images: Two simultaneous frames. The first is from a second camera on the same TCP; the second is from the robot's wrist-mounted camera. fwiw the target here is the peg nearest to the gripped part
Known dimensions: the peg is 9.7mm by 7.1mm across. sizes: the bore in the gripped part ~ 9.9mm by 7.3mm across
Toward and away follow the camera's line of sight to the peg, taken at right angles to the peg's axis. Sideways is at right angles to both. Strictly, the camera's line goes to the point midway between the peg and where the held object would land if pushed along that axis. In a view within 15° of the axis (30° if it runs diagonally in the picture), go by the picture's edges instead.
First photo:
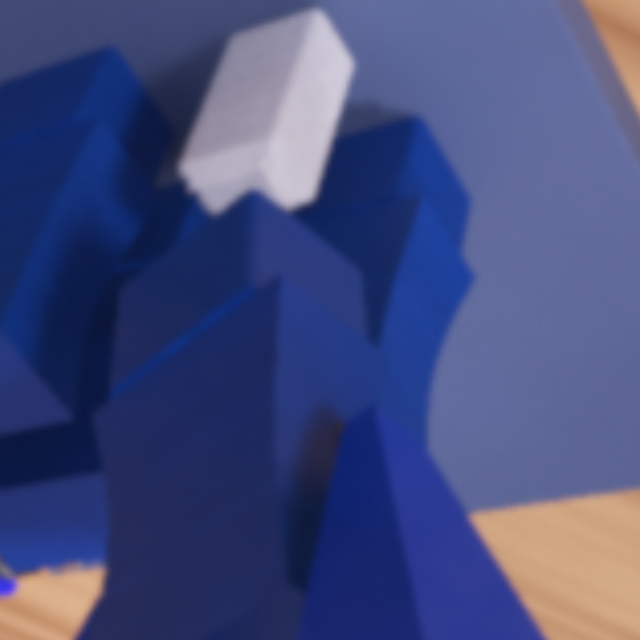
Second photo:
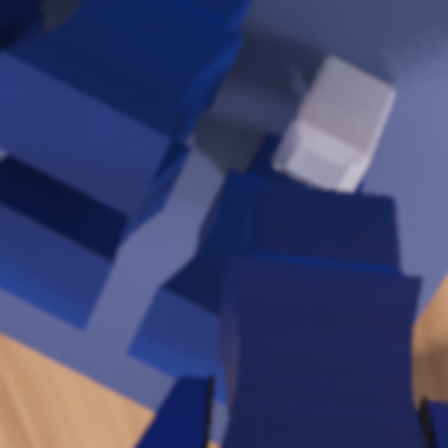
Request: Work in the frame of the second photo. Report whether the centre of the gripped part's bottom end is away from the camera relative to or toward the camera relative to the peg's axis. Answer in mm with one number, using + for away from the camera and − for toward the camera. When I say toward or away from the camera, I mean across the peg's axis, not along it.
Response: +0.3
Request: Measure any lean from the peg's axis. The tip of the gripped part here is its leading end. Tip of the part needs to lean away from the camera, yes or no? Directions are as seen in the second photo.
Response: Yes
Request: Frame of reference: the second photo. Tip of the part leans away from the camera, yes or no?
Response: No
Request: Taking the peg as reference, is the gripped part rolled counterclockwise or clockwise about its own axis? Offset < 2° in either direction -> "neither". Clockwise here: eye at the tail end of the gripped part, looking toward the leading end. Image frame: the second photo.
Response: Counterclockwise
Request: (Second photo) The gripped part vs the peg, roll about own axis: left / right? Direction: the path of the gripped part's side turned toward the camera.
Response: Left
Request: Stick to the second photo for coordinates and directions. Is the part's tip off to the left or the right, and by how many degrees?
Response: The left, 14°
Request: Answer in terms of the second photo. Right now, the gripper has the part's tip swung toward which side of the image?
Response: Left
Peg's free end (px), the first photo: (240, 196)
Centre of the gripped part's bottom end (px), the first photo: (240, 282)
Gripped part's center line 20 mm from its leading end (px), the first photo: (238, 478)
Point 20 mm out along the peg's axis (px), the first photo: (175, 381)
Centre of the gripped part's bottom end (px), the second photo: (317, 231)
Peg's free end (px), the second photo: (316, 169)
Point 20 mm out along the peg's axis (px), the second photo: (270, 269)
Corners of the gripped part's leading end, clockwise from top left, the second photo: (254, 177), (398, 194), (377, 282), (241, 267)
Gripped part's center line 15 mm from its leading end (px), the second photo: (318, 335)
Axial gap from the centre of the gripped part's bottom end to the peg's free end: 10.6 mm
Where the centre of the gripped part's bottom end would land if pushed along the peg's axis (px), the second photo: (338, 181)
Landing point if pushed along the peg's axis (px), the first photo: (271, 189)
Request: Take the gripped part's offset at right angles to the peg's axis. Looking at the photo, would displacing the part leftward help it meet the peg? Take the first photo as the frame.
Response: Yes
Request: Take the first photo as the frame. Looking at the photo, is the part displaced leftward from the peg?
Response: No
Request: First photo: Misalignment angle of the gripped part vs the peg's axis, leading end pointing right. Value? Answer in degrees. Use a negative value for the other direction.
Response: -11
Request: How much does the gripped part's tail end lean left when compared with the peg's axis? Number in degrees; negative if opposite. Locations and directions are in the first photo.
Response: -11
